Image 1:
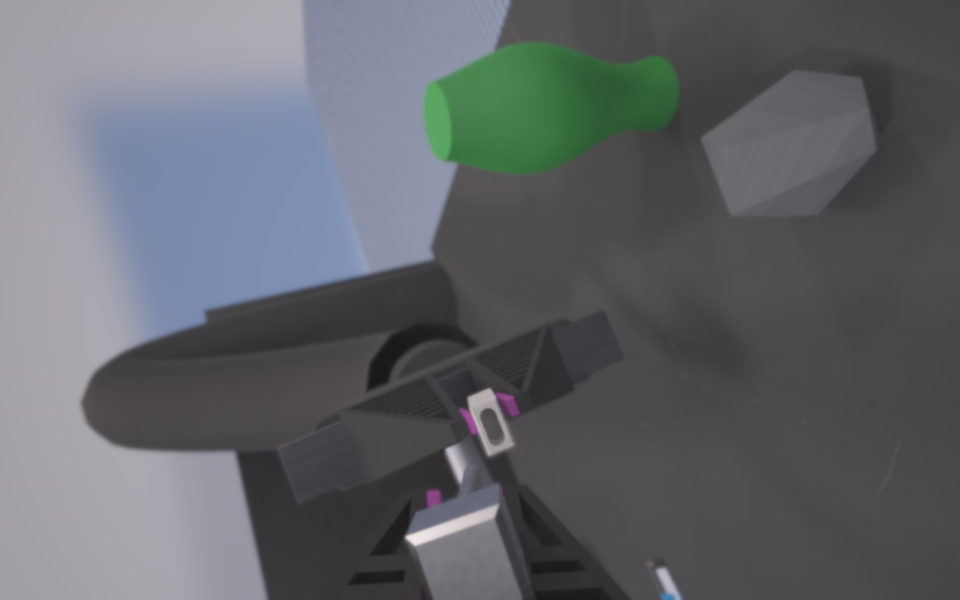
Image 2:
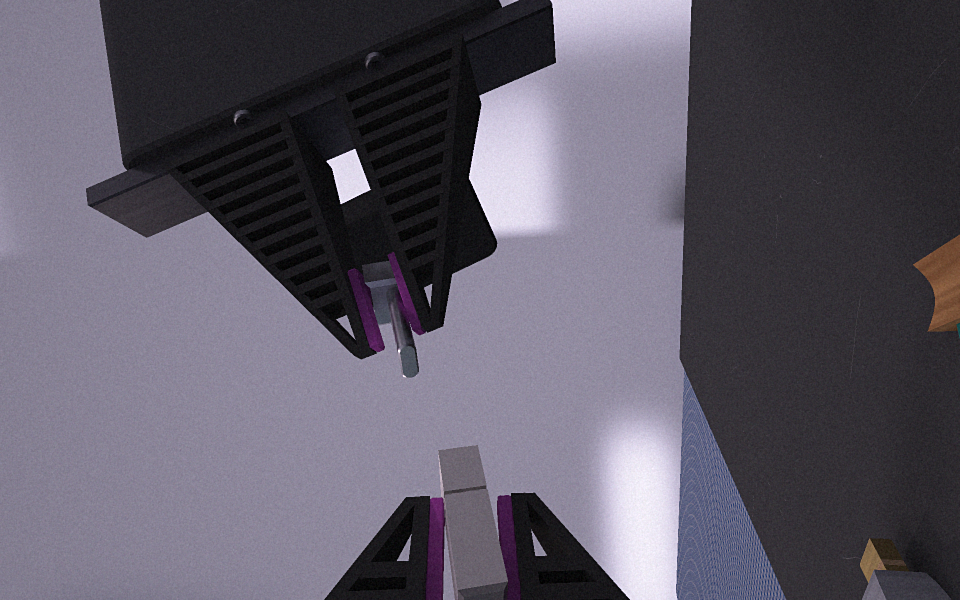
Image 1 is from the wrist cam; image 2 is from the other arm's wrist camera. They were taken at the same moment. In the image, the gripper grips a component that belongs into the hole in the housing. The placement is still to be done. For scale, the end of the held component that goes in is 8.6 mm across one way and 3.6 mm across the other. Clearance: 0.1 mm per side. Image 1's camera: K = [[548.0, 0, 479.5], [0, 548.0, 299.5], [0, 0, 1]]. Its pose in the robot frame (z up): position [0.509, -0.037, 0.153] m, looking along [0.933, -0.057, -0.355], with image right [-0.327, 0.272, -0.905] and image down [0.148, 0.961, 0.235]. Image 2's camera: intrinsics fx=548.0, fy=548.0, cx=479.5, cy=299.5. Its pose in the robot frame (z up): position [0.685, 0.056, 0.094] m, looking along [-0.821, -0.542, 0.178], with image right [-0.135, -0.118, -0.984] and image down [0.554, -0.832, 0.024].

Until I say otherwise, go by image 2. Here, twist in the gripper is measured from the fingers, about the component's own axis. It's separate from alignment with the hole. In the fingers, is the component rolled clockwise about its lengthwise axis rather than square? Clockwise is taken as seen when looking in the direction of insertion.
No

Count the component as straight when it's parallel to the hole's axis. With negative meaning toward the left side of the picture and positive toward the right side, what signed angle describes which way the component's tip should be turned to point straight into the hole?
-4.4°

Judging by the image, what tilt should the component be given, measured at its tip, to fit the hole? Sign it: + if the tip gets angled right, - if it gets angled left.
-4.4°

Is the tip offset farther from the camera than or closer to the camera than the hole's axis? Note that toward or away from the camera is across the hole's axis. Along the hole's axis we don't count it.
Closer

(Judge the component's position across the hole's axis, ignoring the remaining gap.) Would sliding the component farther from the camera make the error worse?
No

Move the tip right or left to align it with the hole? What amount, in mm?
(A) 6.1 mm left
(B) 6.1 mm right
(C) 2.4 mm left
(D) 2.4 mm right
B

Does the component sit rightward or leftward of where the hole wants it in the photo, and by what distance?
Leftward, 6.1 mm
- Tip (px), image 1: (477, 487)
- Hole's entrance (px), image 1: (492, 426)
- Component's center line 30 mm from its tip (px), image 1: (469, 562)
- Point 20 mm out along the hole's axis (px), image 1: (499, 444)
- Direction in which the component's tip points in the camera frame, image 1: [0.03, 0.04, 1.00]
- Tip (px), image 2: (408, 362)
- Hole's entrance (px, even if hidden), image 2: (458, 470)
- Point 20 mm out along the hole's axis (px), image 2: (444, 390)
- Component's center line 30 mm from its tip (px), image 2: (391, 285)
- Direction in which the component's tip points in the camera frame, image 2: [0.24, 0.52, -0.82]
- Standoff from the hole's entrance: 23.8 mm
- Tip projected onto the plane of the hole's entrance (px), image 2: (418, 454)
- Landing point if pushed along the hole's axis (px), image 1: (474, 458)
